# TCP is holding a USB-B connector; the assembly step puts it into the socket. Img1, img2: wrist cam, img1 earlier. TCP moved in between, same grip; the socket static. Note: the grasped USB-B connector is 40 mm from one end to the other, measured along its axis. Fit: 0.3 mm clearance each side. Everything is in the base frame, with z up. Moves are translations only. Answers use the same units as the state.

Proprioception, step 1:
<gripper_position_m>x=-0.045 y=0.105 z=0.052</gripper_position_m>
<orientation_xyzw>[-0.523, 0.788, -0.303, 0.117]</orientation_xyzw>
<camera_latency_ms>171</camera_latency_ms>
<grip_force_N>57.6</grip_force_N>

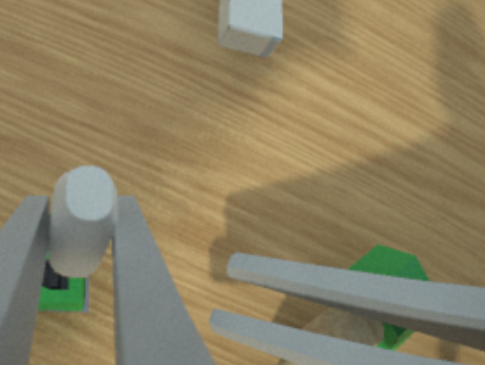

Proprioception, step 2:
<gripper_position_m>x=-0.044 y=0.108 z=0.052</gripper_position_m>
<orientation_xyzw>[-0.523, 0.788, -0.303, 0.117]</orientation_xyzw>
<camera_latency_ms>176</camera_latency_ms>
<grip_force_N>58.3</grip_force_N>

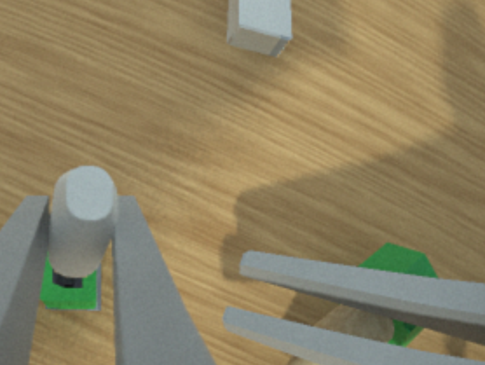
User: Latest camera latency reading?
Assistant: 176 ms
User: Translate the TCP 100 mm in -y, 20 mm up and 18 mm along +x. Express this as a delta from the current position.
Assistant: x=0.018 y=-0.100 z=0.020
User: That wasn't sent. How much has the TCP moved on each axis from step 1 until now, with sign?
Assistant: x=0.001 y=0.003 z=0.000
